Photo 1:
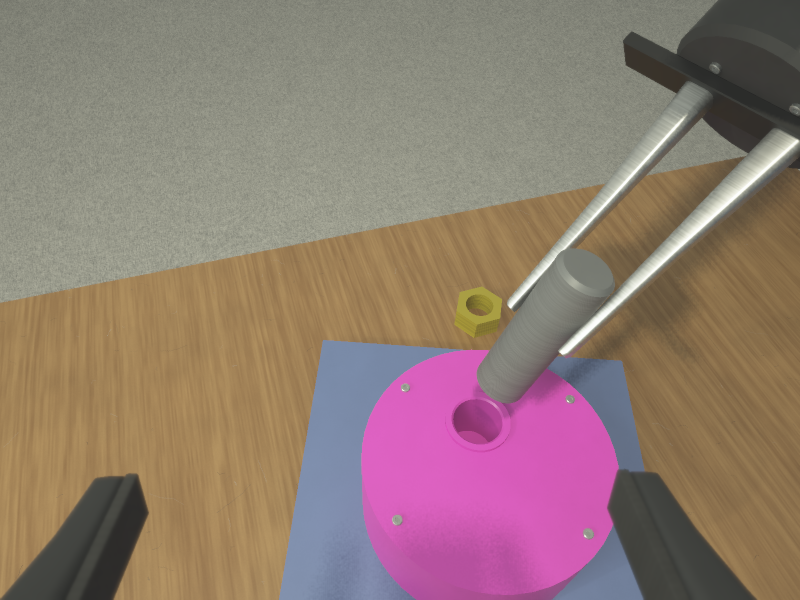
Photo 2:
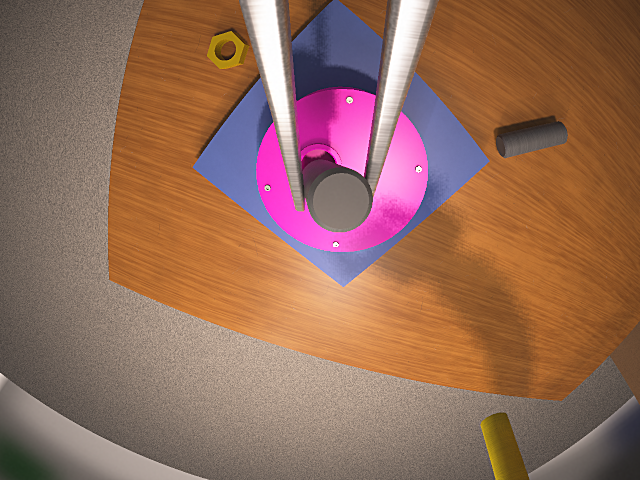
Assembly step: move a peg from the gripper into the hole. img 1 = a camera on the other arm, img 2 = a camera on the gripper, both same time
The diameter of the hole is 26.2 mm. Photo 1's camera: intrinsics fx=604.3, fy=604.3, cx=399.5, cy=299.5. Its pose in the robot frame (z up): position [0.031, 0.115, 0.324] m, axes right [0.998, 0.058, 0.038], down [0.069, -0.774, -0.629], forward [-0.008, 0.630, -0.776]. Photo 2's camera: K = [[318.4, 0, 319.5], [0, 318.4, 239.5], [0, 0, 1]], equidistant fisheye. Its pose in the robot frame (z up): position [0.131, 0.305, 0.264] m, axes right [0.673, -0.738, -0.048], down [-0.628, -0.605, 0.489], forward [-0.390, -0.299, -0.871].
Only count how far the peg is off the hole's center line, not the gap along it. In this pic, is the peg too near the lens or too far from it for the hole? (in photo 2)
Too near
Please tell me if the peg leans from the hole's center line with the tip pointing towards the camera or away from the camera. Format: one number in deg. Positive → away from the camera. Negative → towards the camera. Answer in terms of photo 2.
13.9
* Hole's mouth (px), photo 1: (478, 419)
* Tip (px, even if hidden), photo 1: (499, 382)
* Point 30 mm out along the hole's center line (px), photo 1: (486, 390)
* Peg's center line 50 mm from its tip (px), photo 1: (548, 319)
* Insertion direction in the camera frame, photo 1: [-0.04, 0.63, 0.78]
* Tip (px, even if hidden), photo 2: (320, 179)
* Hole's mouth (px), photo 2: (318, 166)
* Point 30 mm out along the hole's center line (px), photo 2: (315, 179)
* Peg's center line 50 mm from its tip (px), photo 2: (330, 189)
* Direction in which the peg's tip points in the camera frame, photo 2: [-0.09, -0.28, 0.95]
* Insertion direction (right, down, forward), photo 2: [0.05, -0.49, 0.87]
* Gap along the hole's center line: 39 mm
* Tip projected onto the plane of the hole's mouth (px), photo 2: (323, 162)
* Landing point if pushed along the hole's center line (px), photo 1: (486, 421)
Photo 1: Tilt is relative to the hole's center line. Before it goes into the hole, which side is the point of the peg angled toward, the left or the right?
It's angled toward the left.
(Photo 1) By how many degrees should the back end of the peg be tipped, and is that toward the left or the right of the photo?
13.4°, toward the left.
